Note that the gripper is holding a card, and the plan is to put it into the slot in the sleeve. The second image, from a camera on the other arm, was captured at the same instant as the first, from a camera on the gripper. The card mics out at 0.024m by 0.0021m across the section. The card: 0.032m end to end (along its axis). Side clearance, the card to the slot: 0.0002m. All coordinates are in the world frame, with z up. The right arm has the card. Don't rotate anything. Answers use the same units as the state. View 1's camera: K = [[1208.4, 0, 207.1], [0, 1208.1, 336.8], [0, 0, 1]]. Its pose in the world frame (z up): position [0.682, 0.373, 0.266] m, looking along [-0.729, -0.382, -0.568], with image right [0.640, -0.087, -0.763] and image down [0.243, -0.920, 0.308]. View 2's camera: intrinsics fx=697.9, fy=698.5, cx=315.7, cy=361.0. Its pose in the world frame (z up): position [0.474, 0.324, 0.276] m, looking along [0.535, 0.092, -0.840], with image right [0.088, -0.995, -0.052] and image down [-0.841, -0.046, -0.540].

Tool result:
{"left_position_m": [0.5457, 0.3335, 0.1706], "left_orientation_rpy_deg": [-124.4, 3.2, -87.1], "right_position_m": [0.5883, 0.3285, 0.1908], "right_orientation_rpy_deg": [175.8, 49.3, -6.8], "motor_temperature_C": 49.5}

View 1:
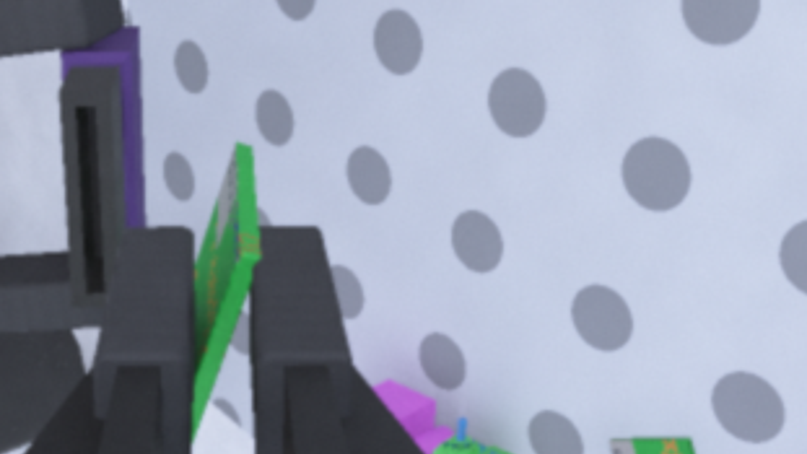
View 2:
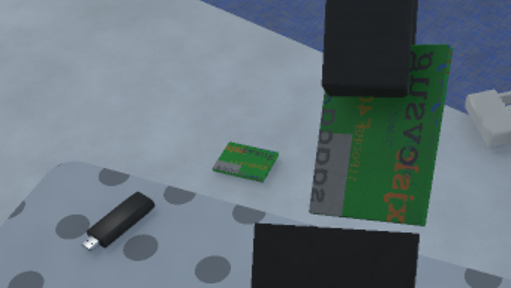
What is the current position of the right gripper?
[0.5883, 0.3285, 0.1908]
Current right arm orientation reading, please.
[175.8, 49.3, -6.8]
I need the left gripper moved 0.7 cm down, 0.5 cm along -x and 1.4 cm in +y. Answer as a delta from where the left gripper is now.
[-0.0050, 0.0140, -0.0070]
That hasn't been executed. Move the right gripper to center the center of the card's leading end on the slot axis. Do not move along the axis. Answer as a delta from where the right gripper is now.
[-0.0097, 0.0041, 0.0115]
